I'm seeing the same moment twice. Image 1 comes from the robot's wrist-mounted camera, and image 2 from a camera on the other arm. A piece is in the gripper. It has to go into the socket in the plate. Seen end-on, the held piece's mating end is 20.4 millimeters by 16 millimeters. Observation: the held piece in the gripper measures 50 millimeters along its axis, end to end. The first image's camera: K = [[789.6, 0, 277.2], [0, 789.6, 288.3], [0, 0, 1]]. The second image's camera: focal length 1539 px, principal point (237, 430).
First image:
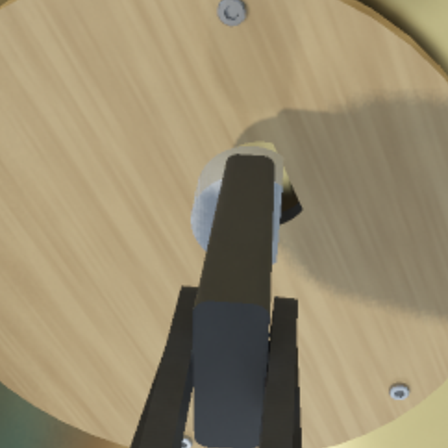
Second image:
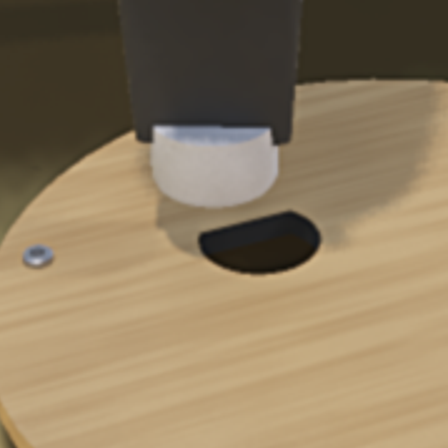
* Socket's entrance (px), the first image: (261, 186)
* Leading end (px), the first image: (250, 190)
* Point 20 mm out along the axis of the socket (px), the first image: (254, 241)
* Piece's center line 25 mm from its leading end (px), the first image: (241, 271)
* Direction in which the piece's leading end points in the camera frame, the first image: [0.03, -0.63, 0.77]
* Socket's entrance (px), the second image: (259, 239)
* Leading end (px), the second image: (215, 175)
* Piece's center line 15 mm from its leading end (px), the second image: (213, 91)
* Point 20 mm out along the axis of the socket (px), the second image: (258, 134)
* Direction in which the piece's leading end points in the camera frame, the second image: [0.01, 0.77, 0.64]
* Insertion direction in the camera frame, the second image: [0.02, 0.75, 0.66]
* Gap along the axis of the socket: 13.2 mm
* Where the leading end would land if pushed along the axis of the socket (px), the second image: (217, 243)
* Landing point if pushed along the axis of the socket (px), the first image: (255, 156)
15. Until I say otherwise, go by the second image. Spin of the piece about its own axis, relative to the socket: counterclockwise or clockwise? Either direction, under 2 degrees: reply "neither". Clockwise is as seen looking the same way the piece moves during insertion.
Clockwise
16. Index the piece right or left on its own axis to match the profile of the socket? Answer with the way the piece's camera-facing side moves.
Right
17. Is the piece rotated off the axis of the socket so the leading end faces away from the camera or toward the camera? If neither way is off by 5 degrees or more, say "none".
none
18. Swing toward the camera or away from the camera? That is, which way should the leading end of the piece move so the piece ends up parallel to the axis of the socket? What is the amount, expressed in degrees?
0.9 degrees away
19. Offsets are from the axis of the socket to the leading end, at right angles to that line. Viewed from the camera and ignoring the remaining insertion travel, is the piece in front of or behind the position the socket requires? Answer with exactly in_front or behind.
in_front
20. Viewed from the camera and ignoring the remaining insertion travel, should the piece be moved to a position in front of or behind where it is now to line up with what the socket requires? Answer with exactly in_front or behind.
behind
